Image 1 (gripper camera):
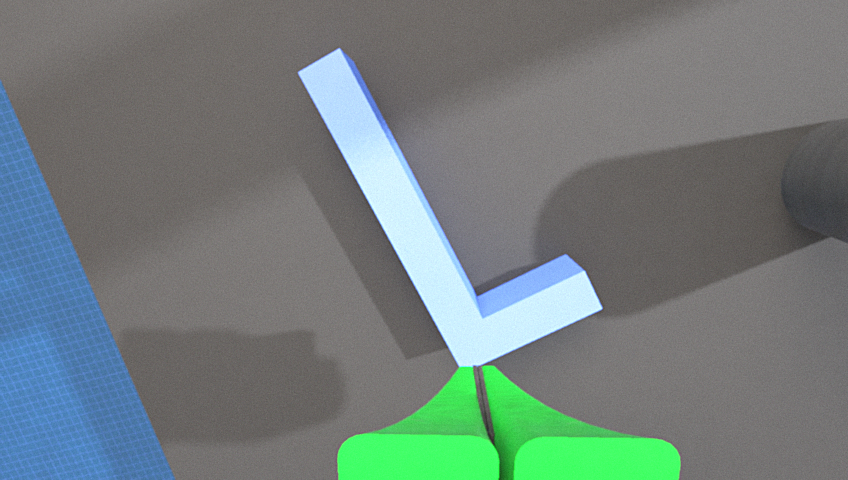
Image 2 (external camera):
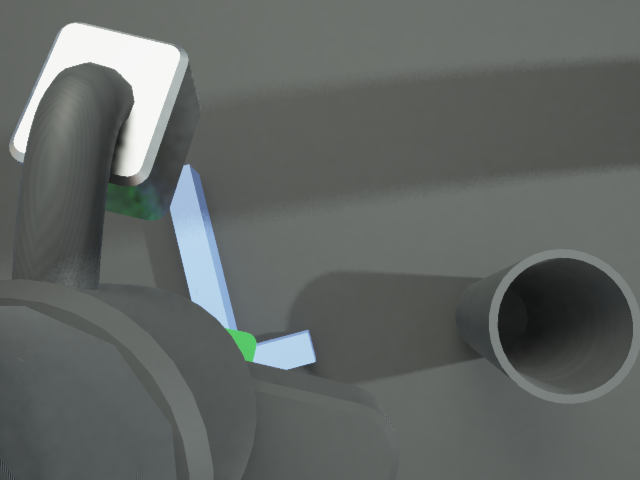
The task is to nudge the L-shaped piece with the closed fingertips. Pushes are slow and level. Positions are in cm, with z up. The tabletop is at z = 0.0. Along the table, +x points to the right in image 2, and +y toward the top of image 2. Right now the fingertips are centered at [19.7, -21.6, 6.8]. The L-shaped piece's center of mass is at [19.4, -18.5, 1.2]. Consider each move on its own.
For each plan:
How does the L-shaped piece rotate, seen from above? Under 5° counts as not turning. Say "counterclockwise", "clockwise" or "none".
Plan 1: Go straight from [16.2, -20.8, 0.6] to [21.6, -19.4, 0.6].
counterclockwise
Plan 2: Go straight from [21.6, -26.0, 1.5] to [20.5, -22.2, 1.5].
none
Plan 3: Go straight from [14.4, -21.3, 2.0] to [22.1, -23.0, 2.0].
counterclockwise
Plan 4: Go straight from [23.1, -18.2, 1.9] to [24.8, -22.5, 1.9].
clockwise
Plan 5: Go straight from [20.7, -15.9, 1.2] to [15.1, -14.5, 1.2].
counterclockwise
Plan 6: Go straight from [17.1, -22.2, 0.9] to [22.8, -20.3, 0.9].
counterclockwise
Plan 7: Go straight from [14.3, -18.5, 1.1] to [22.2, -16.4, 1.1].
clockwise
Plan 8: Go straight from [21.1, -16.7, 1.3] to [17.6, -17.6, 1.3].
counterclockwise
